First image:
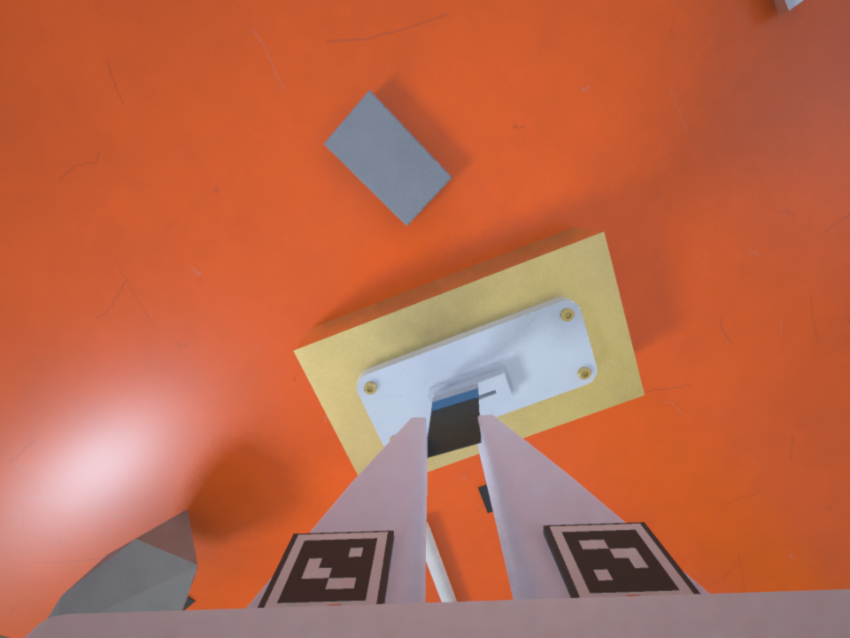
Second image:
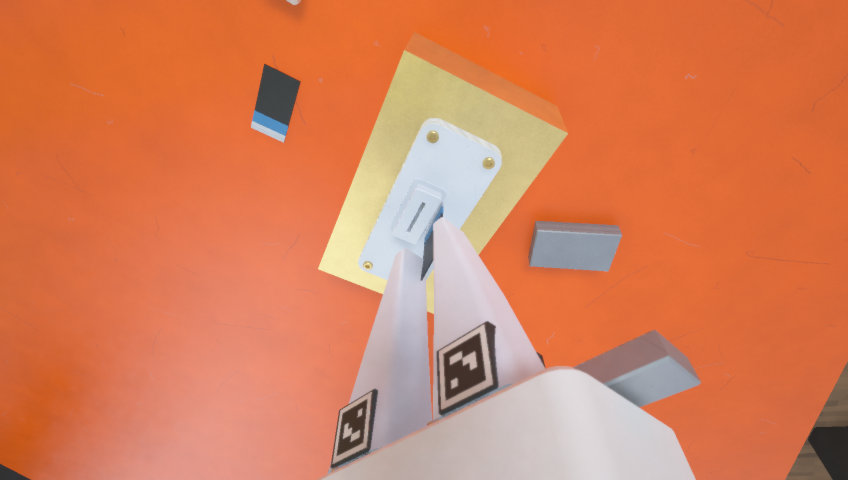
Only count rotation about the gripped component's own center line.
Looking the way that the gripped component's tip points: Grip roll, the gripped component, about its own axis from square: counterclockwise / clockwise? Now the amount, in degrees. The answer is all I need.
Counterclockwise, 20°
